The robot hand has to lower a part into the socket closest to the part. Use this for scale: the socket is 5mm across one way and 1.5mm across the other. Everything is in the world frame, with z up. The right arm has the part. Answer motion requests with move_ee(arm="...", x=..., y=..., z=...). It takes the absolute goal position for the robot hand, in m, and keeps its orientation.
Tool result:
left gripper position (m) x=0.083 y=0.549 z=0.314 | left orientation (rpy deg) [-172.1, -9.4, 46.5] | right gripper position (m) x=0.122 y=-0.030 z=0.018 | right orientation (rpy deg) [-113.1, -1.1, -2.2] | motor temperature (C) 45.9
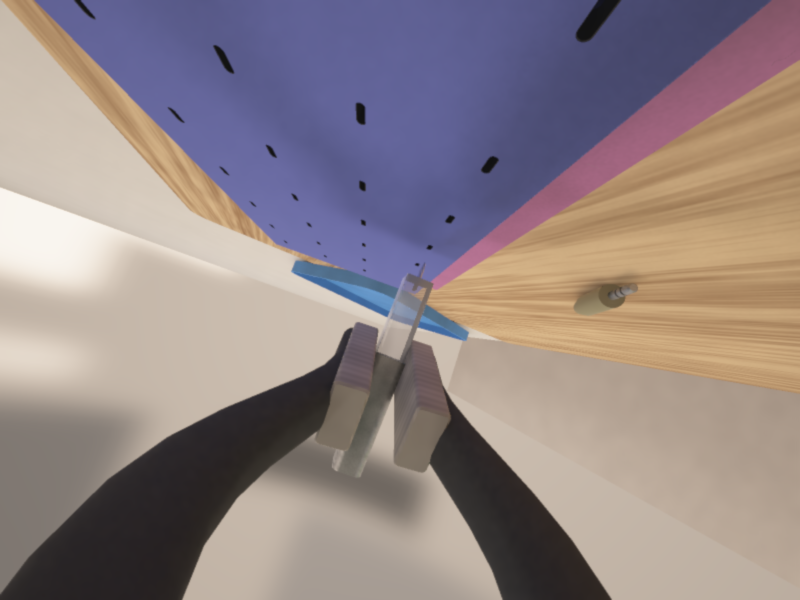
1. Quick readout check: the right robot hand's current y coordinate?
-0.030

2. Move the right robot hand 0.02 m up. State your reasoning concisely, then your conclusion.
Now at x=0.122 y=-0.030 z=0.018
Move by x=0.000 y=0.000 z=0.020
x: 0.122 + 0.000 = 0.122
y: -0.030 + 0.000 = -0.030
z: 0.018 + 0.020 = 0.038
Final answer: move_ee(arm="right", x=0.122, y=-0.030, z=0.038)
